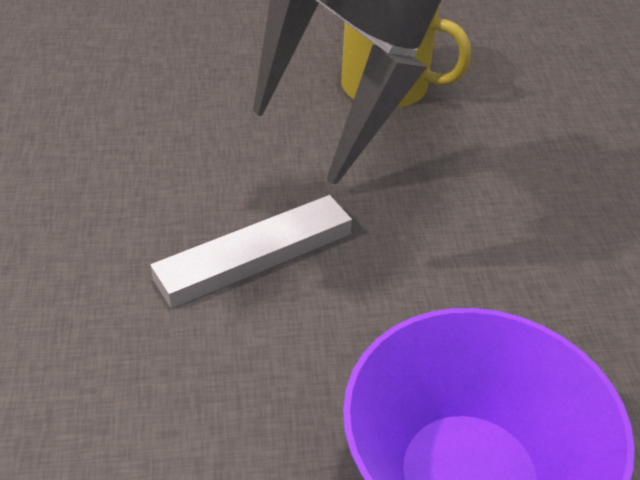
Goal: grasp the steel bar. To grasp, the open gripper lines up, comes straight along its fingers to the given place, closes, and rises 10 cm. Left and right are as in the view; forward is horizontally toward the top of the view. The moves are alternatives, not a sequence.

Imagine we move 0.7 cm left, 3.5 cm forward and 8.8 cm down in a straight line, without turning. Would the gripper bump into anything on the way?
Yes.

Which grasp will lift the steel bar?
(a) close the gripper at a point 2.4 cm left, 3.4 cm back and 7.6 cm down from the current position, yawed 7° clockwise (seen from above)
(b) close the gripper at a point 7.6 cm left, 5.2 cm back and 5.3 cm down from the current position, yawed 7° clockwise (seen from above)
(a)

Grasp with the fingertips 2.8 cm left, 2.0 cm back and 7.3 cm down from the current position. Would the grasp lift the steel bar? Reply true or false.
true
